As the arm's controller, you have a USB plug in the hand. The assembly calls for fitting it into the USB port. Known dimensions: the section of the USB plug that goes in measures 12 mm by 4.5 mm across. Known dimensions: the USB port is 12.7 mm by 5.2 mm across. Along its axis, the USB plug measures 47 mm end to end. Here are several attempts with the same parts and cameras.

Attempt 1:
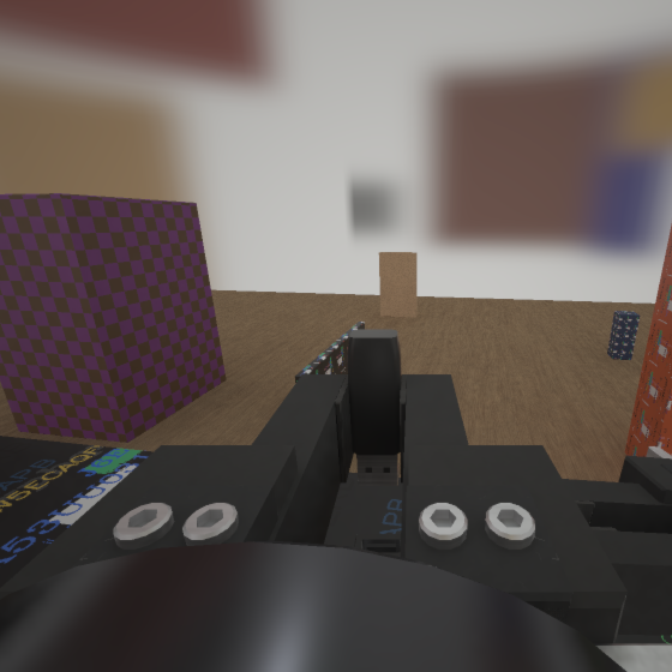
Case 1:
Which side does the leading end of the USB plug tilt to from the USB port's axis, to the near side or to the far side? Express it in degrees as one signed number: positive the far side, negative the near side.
0.0
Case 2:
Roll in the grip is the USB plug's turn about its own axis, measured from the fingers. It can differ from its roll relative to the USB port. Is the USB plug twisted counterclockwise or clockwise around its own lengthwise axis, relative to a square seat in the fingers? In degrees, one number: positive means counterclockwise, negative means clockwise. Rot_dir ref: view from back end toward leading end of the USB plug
0.0
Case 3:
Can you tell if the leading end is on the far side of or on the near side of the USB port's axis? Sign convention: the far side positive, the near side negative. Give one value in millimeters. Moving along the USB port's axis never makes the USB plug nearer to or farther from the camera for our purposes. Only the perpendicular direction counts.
0

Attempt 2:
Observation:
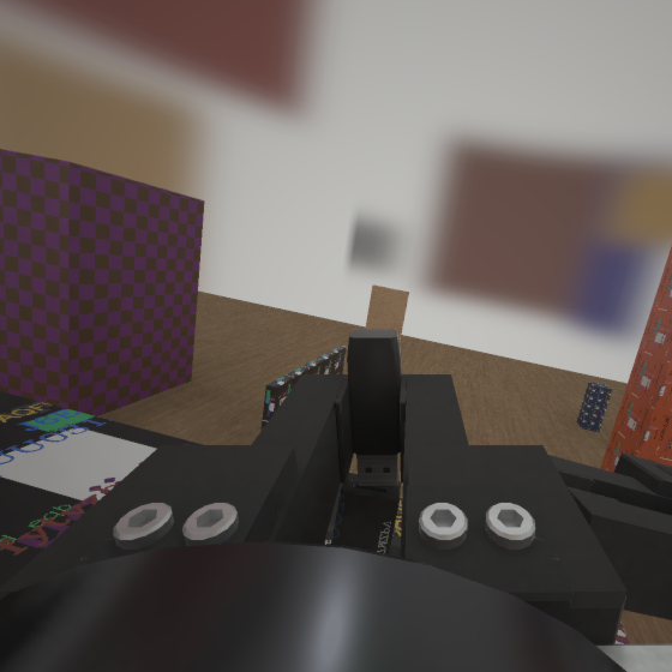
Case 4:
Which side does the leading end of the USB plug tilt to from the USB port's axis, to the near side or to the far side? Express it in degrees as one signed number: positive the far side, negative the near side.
6.7
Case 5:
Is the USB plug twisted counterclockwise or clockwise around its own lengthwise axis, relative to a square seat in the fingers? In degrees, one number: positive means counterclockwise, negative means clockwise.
0.3
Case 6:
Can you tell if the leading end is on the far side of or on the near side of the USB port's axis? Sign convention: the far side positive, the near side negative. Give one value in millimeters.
0

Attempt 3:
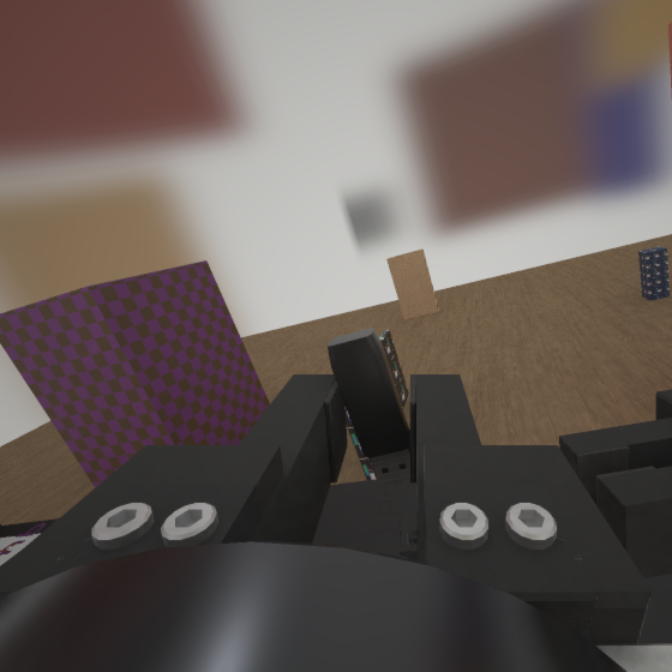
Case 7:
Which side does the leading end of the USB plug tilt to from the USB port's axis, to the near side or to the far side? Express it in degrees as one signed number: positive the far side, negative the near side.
0.0
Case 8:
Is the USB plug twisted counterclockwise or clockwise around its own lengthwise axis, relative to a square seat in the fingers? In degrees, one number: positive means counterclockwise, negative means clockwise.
-0.4
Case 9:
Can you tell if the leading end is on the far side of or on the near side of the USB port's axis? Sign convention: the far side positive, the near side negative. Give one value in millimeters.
-2
